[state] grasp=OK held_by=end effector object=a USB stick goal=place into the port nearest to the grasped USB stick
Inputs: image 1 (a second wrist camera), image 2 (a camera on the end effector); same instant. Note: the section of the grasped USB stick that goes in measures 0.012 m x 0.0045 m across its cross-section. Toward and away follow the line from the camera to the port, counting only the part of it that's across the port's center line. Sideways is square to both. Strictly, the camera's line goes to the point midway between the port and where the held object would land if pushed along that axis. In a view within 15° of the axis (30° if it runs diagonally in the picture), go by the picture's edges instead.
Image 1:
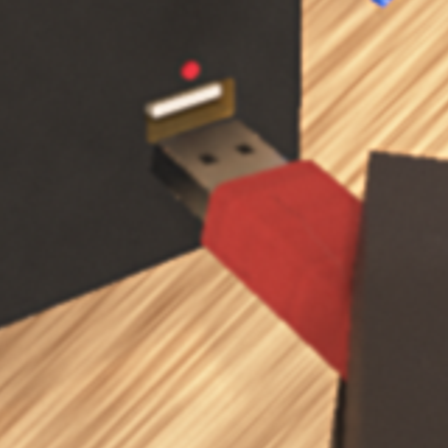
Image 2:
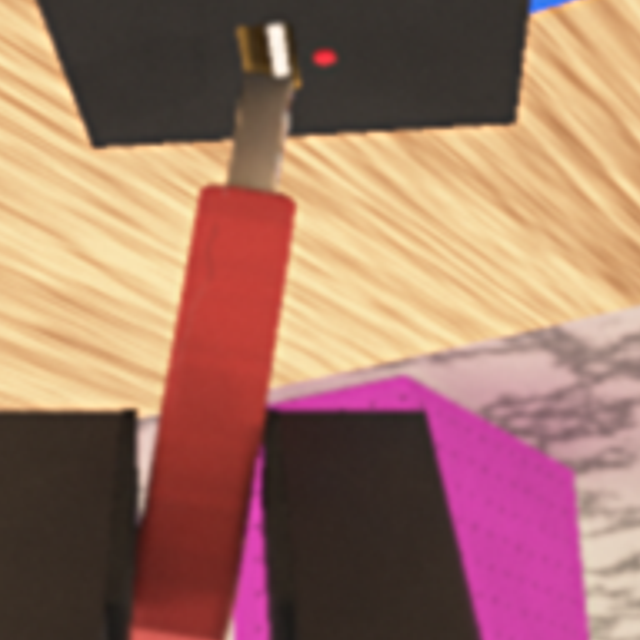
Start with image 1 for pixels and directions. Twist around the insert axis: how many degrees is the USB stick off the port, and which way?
6.7°, clockwise
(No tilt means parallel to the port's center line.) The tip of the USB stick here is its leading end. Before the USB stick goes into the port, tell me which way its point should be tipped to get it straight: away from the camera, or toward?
Away
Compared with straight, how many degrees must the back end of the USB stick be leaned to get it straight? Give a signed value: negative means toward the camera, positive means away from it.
-7.9°
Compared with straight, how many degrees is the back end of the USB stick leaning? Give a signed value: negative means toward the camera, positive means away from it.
+7.9°
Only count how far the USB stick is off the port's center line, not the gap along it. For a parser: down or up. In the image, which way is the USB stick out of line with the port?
down
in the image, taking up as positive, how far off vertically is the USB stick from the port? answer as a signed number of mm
-3.3 mm
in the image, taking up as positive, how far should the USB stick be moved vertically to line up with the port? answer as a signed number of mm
+3.3 mm
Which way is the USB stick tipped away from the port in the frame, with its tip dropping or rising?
rising
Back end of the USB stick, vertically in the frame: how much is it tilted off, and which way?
5.9°, down
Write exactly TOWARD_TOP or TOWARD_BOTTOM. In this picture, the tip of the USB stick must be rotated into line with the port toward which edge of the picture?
TOWARD_BOTTOM
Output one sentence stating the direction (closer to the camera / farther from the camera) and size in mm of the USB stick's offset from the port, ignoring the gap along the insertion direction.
The USB stick is 3.3 mm closer to the camera.
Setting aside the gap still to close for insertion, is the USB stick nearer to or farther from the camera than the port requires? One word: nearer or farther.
nearer
